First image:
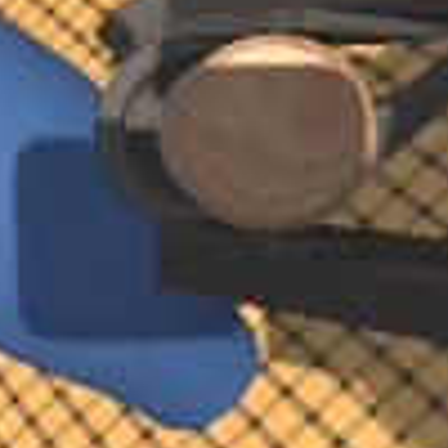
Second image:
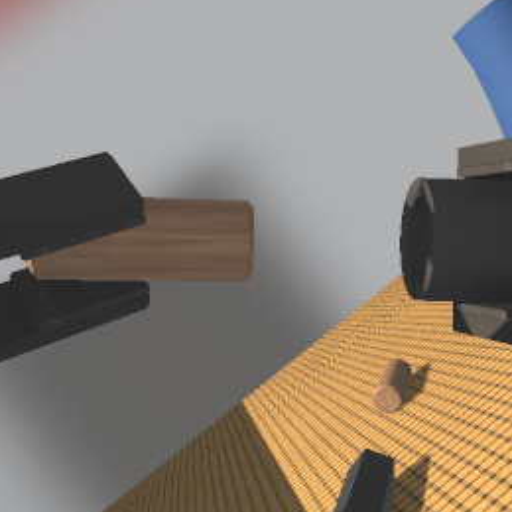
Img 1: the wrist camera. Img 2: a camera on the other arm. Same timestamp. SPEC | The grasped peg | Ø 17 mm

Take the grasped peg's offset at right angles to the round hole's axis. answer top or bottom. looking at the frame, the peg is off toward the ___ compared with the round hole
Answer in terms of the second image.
bottom
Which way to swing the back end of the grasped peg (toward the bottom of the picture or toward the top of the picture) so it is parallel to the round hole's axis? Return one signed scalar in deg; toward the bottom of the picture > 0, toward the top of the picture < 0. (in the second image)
0
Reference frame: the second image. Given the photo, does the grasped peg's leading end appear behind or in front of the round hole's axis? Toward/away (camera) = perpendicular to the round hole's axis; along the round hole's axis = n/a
In front
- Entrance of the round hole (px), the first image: [198, 129]
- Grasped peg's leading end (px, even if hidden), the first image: [236, 130]
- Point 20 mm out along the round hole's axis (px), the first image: [209, 130]
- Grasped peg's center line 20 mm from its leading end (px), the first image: [251, 132]
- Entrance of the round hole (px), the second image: [415, 239]
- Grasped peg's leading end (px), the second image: [252, 241]
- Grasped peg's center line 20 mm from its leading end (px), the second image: [152, 239]
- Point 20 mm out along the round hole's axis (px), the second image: [323, 237]
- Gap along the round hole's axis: 35.0 mm
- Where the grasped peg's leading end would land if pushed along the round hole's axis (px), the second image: [416, 244]
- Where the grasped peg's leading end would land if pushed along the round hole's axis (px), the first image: [212, 130]
